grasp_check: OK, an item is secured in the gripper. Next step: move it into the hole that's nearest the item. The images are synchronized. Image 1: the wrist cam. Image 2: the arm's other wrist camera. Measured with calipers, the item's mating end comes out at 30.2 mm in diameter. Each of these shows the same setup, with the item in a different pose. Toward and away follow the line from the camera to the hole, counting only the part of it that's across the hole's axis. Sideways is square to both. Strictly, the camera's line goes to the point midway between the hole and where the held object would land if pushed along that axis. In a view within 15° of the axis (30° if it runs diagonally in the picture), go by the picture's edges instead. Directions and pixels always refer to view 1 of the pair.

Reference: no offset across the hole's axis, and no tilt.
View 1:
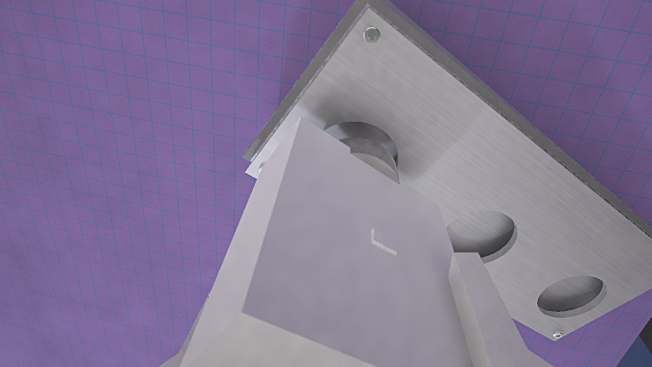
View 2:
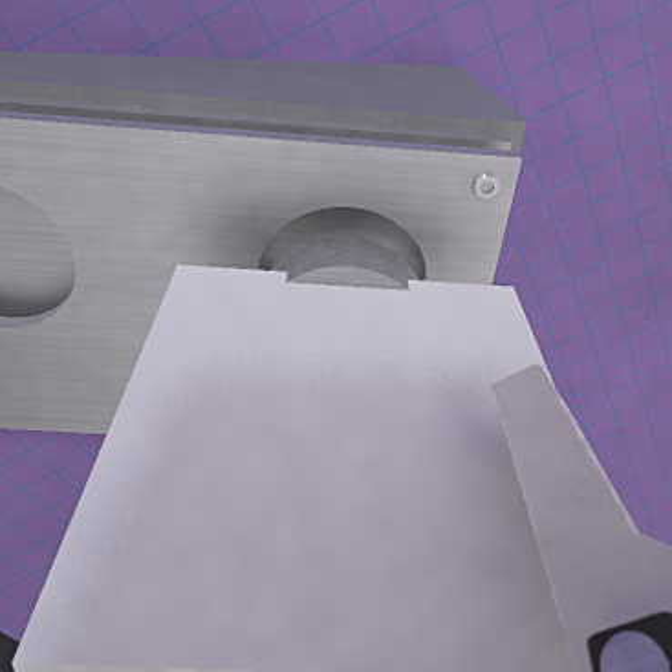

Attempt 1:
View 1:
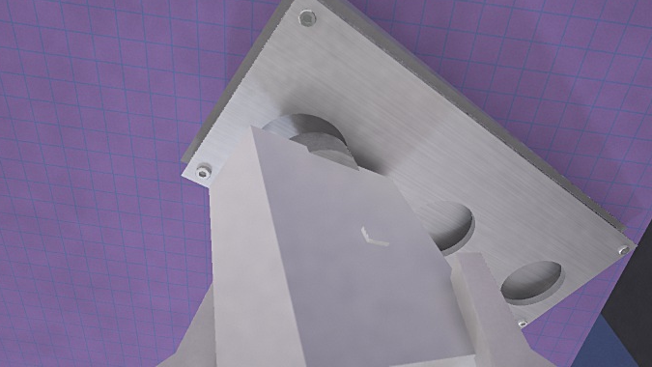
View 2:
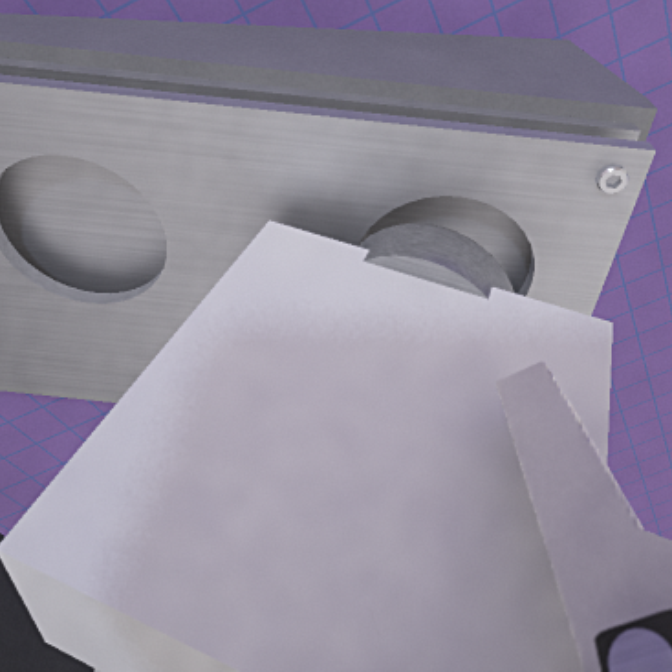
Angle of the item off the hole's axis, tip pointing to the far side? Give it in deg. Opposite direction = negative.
-6

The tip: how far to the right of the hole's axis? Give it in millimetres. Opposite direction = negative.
2.3

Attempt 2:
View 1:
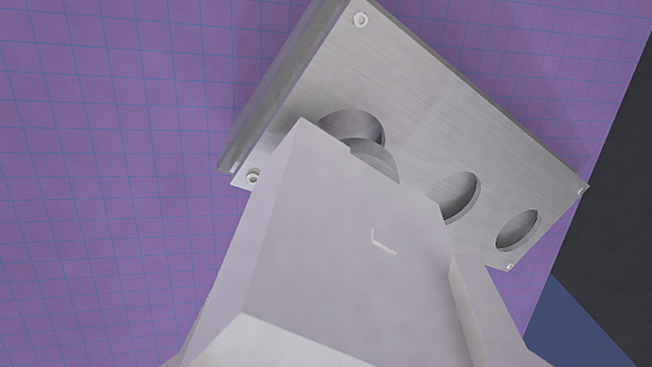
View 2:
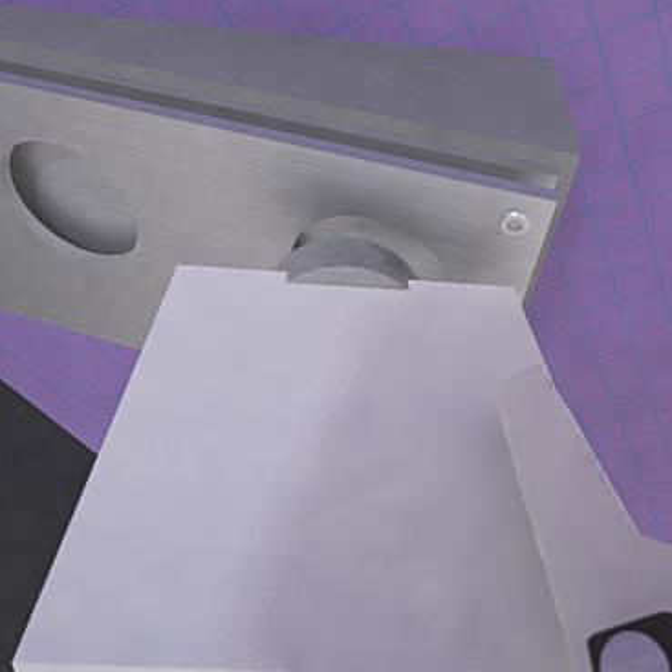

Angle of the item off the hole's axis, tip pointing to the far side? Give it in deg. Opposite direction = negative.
9

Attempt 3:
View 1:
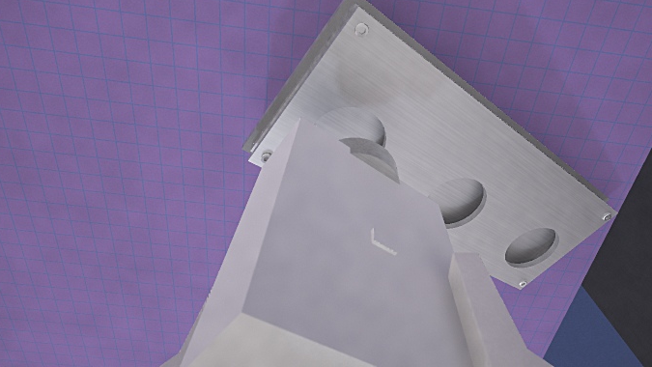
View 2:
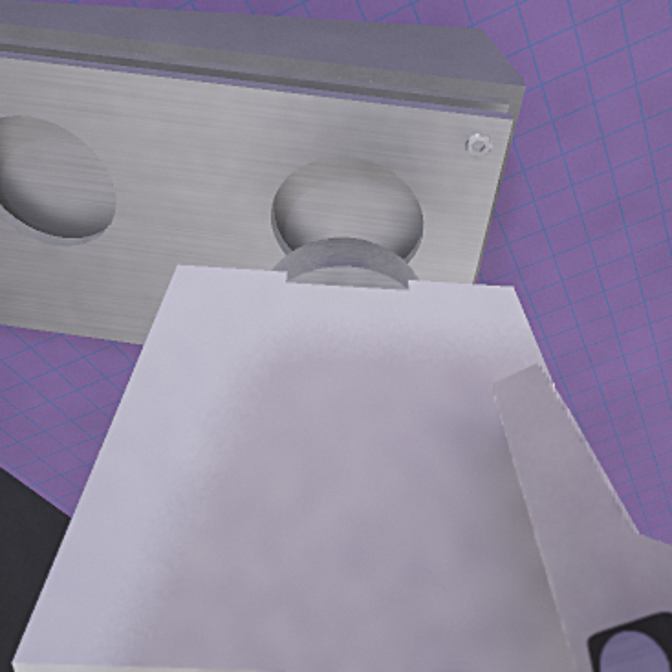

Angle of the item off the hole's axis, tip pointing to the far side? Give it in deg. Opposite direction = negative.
2

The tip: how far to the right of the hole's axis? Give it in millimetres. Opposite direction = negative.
-0.3
